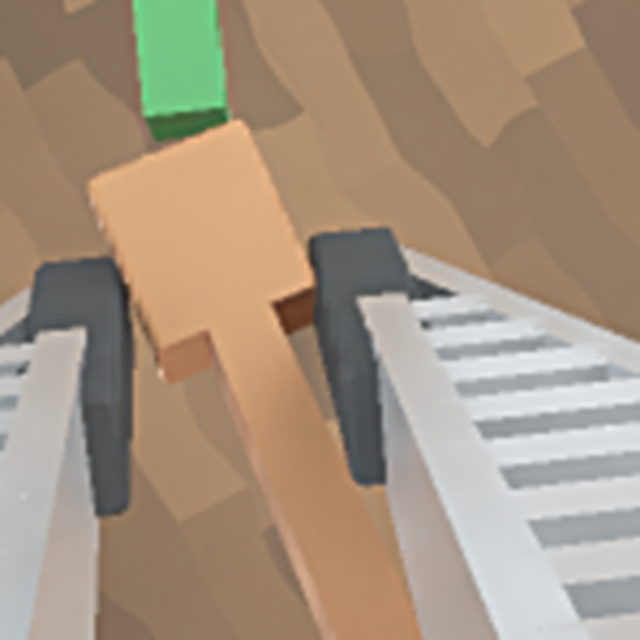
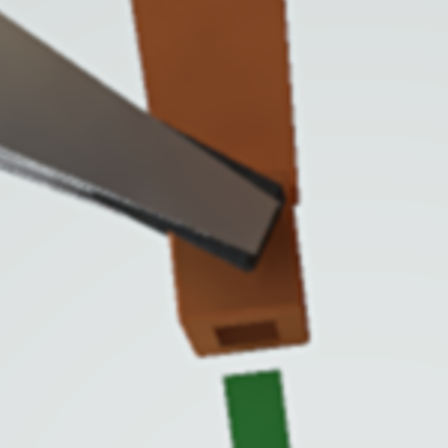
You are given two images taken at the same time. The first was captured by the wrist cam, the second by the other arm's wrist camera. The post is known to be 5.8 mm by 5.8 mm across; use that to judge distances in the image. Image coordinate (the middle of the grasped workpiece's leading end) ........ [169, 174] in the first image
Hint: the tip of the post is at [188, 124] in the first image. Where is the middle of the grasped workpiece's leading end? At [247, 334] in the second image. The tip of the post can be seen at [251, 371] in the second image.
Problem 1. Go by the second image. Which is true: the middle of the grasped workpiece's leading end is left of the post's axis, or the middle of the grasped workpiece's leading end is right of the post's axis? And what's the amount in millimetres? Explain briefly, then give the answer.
Leading end at [247, 334], post at [251, 371]
Gap along the axis ≈ 3.6 mm
Pushed straight on, it lands at [252, 371]
Its miss has a component of 0.9 px right
Scale that way ≈ 10.07 px/mm
Offset = 0.9 / 10.07 = 0.1 mm
Answer: Right, 0.1 mm

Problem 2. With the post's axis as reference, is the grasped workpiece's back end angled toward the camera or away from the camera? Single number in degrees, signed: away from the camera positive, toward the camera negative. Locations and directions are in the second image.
17

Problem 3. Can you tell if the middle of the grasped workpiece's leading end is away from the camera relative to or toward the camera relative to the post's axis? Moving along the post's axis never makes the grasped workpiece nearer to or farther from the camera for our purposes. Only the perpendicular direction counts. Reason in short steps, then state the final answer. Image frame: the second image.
The second image: leading end at [247, 334], post at [251, 371]
The first image: leading end at [169, 174], post at [188, 124]
Let g be the gap along the axis, d the offset away from the second image's camera, and s the offset to the right in the second image
s ≈ 0.1 mm
In the second image it looks 3.6 mm out along the axis: 1.0 g = 3.6
In the first image it looks -1.8 mm across the axis (right is positive): 1.0 d + 0.08 s = -1.8
Solving: g = 3.6 mm, d = -1.8 mm
Answer: Toward

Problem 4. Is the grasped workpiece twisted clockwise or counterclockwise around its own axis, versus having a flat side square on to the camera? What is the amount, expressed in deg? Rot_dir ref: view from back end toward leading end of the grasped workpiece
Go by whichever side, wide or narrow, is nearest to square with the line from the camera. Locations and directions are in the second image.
Clockwise, 4°

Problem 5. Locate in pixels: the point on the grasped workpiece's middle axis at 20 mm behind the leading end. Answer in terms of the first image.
[277, 422]

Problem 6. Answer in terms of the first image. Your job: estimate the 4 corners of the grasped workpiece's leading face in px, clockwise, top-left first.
[84, 179], [243, 115], [245, 169], [99, 229]

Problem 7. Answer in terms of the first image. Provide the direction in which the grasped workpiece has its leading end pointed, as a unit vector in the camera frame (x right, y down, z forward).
[-0.40, -0.88, 0.26]

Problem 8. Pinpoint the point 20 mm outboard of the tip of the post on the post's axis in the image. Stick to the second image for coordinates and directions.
[223, 161]

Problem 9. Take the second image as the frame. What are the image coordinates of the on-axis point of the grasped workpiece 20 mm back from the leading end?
[224, 137]

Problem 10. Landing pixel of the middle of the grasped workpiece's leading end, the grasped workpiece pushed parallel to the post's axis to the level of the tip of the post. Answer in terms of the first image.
[164, 127]
